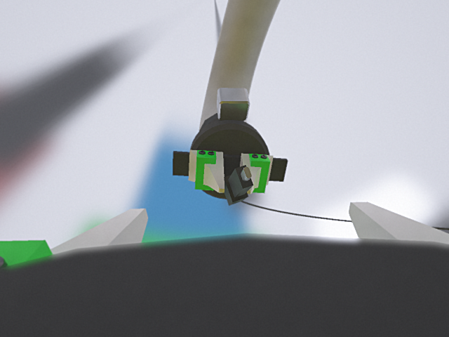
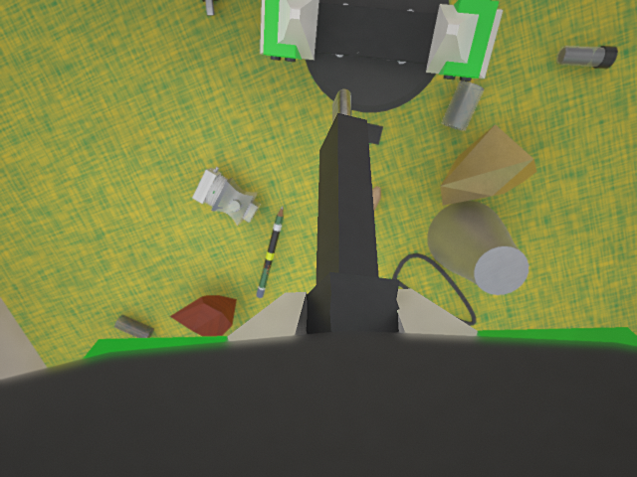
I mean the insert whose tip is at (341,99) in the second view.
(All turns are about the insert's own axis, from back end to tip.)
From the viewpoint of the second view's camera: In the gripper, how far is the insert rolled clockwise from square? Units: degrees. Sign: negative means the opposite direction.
21.8

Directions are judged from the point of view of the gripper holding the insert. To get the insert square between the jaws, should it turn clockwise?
No

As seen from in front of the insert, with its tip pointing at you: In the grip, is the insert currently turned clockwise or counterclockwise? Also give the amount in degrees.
21.8° counterclockwise

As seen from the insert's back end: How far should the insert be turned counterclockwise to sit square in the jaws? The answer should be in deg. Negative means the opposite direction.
21.8
